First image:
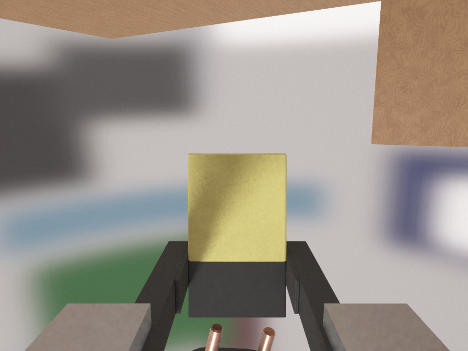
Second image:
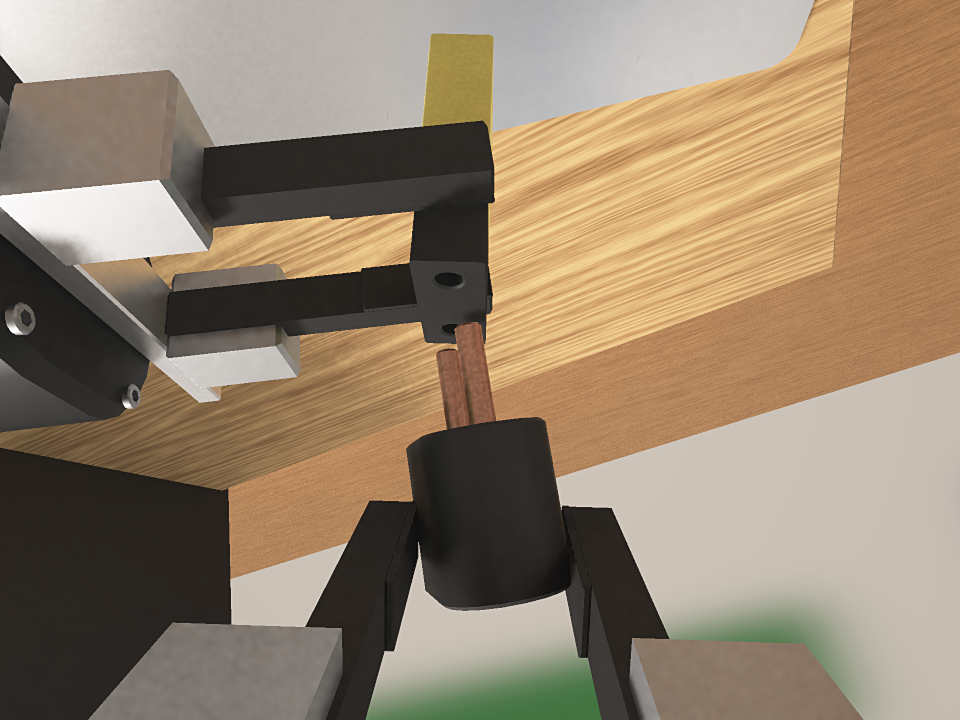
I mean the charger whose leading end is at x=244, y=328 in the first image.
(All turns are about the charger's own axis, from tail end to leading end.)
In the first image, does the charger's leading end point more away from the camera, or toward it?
toward

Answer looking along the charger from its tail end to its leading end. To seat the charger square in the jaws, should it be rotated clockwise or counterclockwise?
counterclockwise

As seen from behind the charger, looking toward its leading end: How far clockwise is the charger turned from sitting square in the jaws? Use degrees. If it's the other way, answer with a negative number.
14
